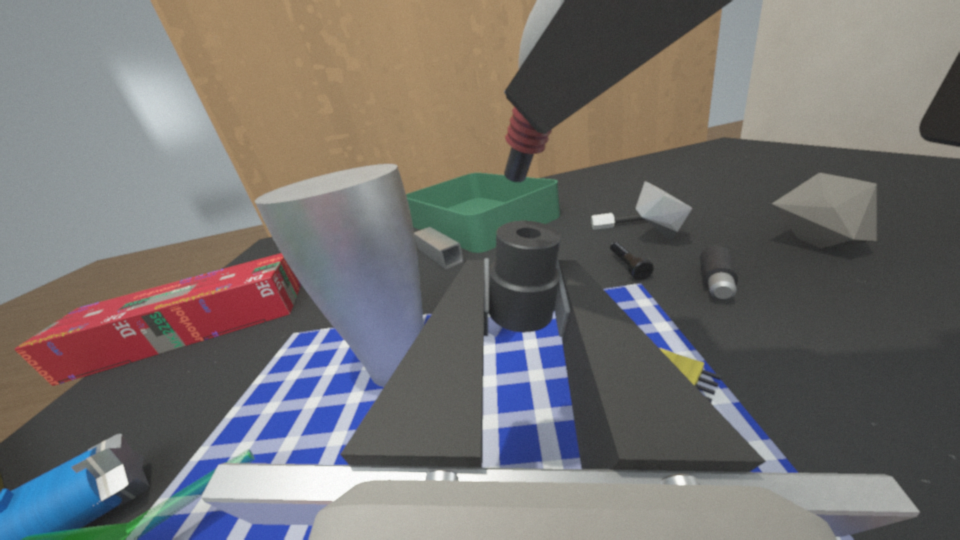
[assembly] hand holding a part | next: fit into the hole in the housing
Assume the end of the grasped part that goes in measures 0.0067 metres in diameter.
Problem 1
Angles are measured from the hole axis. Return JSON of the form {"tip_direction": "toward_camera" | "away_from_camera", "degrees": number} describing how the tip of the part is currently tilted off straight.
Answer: {"tip_direction": "away_from_camera", "degrees": 17}
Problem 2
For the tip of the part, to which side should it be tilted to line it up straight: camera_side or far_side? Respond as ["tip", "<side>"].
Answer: ["tip", "camera_side"]
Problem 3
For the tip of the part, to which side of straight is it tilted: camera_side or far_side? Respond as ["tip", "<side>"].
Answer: ["tip", "far_side"]
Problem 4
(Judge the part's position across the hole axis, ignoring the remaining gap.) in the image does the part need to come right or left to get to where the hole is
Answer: right
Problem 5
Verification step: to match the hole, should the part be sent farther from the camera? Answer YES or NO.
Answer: NO
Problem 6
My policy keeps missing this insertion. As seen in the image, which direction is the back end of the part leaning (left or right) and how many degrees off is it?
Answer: Right, 12 degrees
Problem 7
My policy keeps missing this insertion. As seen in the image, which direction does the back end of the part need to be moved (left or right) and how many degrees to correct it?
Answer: Left, 12 degrees
